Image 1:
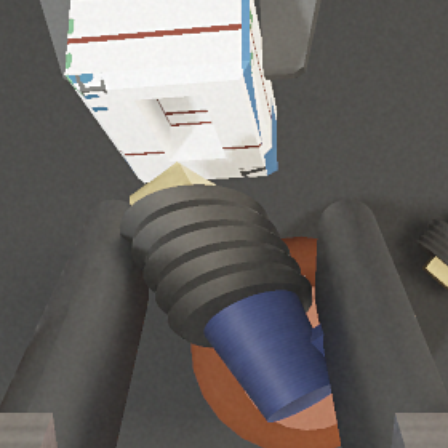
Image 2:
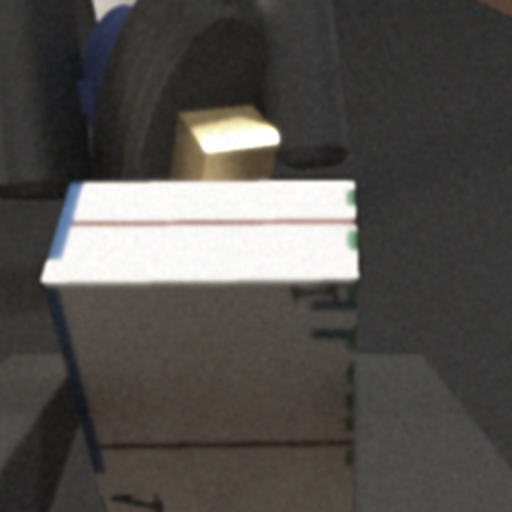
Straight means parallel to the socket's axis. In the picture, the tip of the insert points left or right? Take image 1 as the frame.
left
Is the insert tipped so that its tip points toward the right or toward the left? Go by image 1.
Its tip points toward the left.
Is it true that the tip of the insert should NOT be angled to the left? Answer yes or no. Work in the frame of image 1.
yes
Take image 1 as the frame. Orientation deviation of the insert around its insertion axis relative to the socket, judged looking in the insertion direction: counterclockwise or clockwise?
counterclockwise
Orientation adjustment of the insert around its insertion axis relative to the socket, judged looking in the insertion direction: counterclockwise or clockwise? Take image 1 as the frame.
clockwise
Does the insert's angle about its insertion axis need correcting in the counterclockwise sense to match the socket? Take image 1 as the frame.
No.
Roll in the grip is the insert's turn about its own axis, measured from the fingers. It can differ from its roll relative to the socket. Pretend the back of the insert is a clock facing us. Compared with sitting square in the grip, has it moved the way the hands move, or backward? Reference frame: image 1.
It has moved backward, 23°.
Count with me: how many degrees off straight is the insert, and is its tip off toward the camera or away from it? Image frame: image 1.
6 degrees, away from the camera.
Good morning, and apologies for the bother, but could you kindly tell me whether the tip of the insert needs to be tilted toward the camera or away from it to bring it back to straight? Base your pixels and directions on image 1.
Toward
